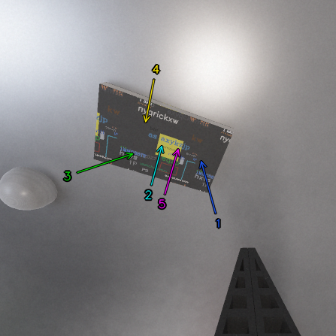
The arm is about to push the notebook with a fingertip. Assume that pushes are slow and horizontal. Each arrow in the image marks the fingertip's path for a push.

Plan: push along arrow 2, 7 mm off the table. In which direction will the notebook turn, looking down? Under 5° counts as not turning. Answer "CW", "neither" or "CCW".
neither
